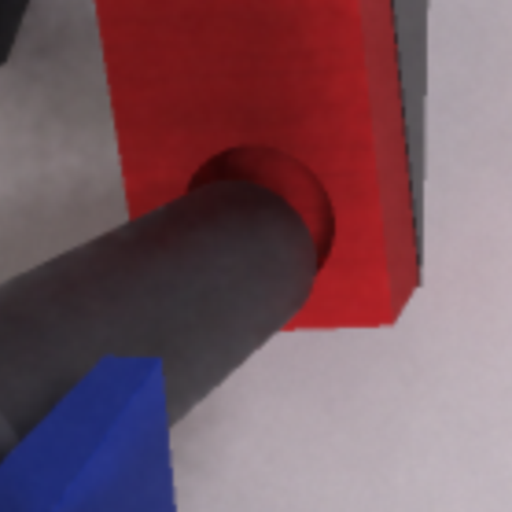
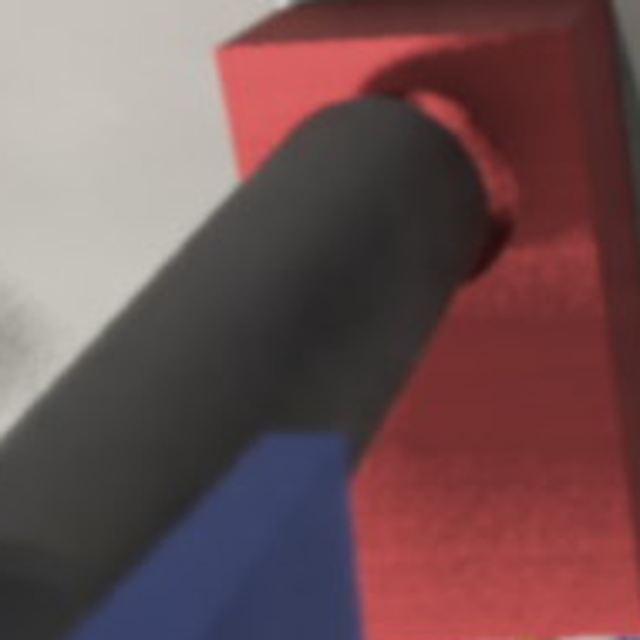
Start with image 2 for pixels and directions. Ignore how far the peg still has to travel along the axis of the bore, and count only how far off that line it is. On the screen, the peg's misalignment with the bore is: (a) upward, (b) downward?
(a) upward

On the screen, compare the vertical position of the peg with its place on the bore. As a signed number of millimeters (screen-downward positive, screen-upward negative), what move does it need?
+2.9 mm

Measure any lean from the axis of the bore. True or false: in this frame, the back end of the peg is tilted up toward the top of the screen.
False

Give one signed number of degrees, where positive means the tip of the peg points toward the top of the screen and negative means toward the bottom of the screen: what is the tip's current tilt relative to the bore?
2.9
